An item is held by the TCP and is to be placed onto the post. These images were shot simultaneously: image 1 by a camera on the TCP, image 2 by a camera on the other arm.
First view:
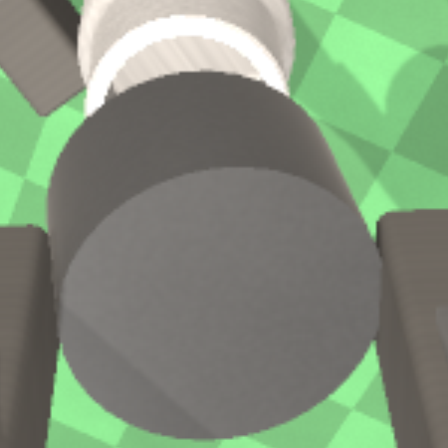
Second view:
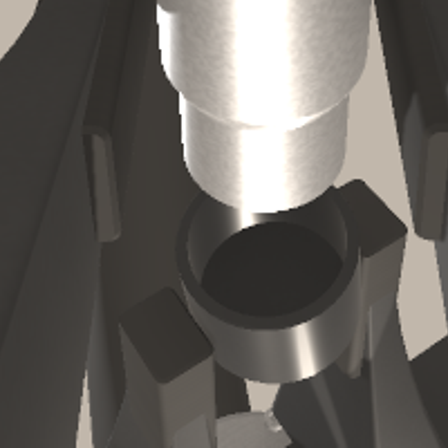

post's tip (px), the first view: [187, 115]
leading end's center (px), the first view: [192, 203]
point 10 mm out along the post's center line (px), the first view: [188, 158]
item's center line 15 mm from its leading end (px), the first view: [217, 296]
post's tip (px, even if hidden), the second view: [264, 147]
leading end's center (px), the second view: [266, 239]
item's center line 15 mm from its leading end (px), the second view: [274, 289]
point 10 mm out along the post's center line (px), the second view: [264, 196]
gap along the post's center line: 19.7 mm
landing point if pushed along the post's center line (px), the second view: [266, 147]
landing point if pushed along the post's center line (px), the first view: [189, 114]

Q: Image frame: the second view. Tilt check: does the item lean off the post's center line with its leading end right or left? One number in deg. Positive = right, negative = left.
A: -4

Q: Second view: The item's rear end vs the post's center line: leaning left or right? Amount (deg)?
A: right, 4 degrees

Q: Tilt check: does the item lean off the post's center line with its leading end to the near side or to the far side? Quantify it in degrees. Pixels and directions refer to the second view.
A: near side, 7 degrees

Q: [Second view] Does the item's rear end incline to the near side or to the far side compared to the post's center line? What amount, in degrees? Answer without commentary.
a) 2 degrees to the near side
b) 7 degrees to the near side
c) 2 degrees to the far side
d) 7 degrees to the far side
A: d

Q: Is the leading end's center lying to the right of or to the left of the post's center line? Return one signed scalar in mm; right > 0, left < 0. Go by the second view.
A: 0.3

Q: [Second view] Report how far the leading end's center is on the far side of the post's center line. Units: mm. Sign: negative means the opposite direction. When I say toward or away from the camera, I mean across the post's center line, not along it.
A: 0.0
